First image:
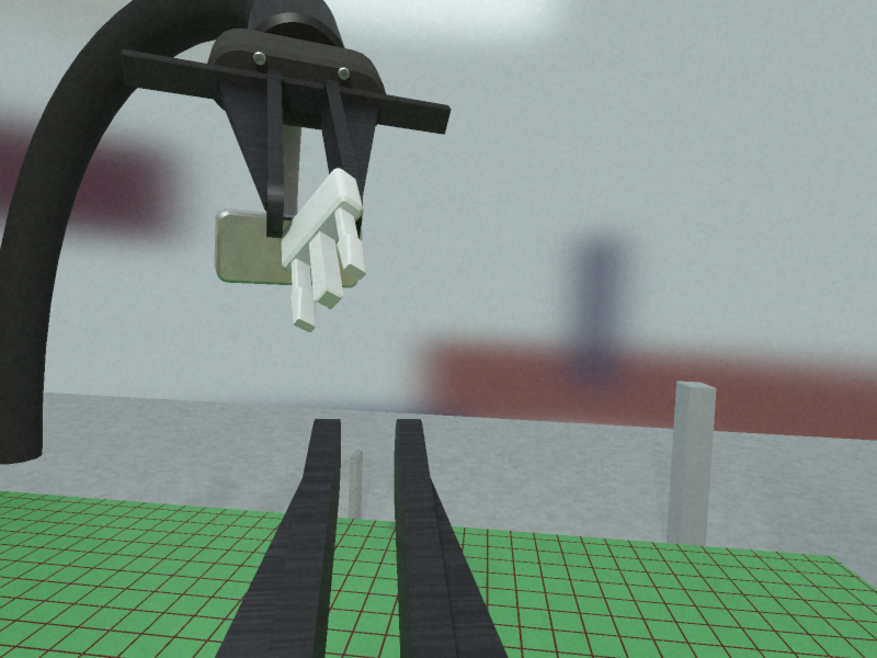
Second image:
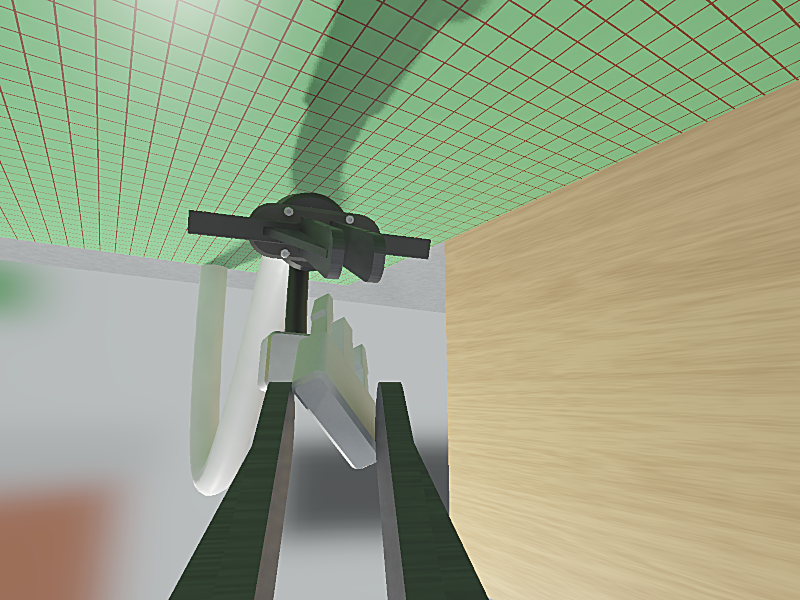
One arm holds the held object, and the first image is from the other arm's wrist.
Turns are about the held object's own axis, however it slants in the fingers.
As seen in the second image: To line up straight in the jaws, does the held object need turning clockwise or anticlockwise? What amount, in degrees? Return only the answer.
31° clockwise
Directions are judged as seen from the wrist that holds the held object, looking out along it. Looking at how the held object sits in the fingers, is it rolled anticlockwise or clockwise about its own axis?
anticlockwise
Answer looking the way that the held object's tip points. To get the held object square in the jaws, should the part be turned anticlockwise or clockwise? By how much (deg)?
31° clockwise
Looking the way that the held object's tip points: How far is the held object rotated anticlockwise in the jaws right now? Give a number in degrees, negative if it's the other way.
31
